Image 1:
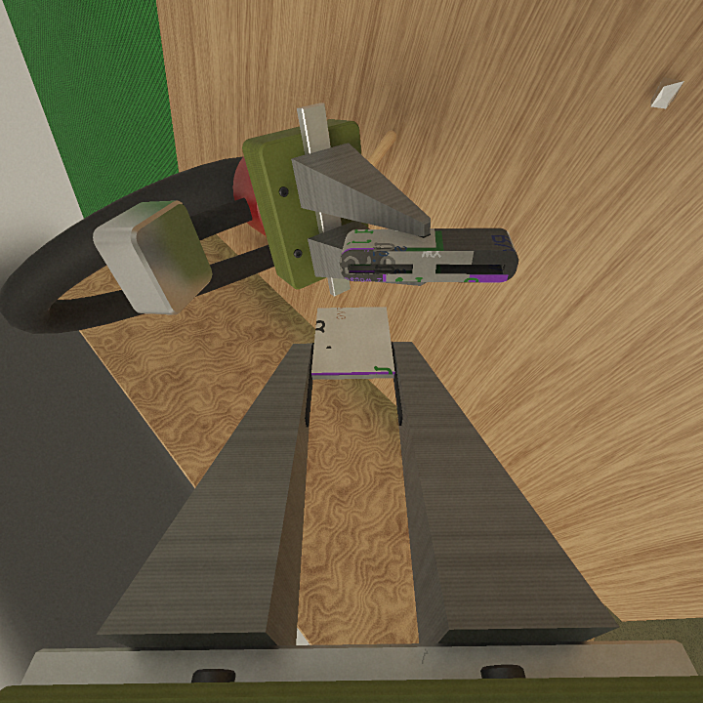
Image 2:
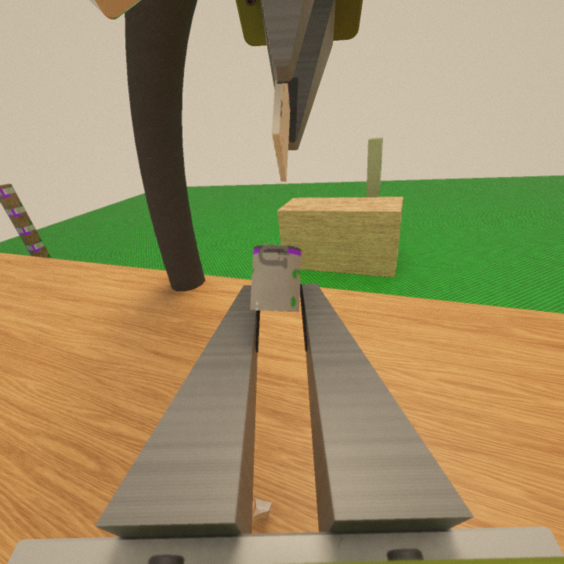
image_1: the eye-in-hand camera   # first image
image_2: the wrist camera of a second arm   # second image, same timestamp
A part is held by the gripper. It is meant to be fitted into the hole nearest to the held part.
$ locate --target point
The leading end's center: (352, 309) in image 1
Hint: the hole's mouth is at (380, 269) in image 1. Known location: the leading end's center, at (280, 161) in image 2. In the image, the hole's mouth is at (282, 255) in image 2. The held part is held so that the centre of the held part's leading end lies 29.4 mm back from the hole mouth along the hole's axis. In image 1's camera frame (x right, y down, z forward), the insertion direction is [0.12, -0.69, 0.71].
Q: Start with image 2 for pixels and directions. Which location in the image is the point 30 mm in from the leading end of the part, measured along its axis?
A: (284, 85)
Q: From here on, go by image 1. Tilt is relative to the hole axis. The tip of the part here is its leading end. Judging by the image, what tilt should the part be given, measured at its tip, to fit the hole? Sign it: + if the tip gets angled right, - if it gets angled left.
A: 8°
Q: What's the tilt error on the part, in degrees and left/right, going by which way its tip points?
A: 8° left
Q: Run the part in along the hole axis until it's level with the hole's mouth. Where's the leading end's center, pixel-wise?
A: (360, 265)
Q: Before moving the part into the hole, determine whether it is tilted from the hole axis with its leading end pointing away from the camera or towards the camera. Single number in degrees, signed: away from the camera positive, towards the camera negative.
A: 1
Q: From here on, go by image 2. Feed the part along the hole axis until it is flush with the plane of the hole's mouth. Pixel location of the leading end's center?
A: (276, 250)
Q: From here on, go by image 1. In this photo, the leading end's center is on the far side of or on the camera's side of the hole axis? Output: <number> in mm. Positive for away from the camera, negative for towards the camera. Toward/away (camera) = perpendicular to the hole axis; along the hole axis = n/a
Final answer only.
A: -0.2
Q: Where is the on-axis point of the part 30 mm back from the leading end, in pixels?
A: (353, 371)
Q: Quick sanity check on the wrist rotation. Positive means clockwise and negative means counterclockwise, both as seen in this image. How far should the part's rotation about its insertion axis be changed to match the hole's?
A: -3°
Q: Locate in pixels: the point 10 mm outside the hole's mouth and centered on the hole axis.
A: (378, 282)
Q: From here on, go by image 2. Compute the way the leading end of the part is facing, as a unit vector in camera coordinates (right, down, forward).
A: [-0.05, 0.97, -0.23]
